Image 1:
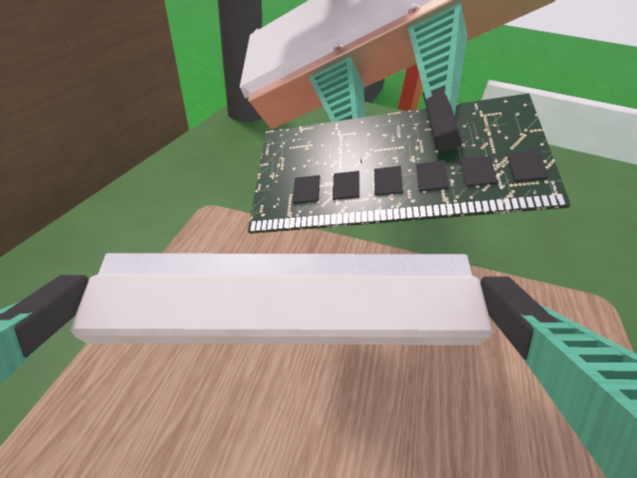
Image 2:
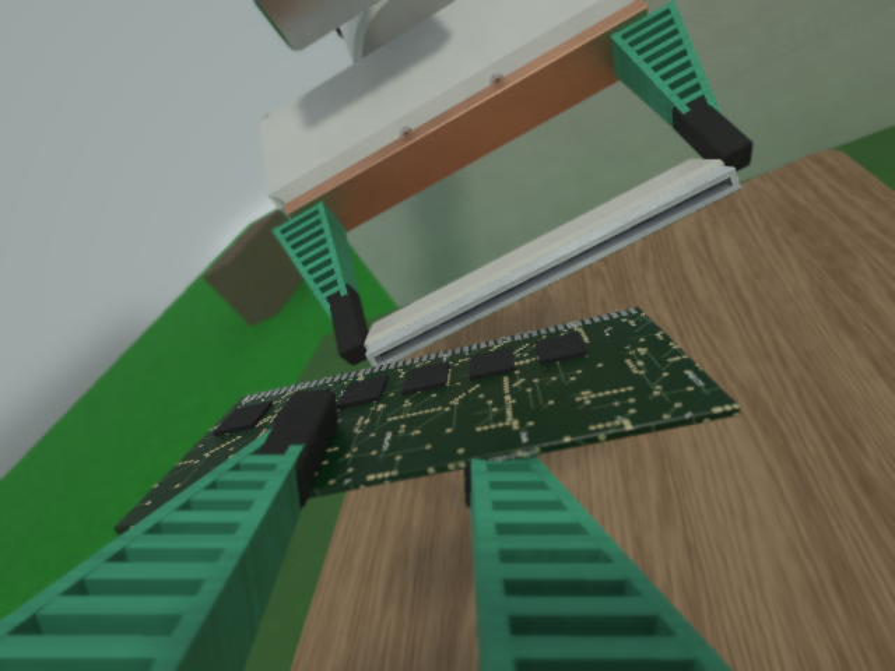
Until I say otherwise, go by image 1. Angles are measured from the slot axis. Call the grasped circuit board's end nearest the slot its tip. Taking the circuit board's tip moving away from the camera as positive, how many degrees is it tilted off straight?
2°
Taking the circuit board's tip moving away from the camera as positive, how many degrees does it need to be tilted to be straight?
-2°
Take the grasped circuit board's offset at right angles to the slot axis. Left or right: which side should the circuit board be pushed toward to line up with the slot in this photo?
left
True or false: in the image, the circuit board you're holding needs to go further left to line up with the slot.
True
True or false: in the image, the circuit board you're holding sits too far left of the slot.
False
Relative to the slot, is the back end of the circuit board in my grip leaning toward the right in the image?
Yes
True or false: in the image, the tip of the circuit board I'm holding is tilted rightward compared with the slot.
False
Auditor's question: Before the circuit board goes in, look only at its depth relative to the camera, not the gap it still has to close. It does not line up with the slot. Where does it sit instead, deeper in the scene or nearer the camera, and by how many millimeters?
Deeper in the scene, 3 mm
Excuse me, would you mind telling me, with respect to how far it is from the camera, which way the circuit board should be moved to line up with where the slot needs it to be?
Nearer the camera
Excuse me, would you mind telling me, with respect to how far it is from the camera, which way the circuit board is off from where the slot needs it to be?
Too far from the camera
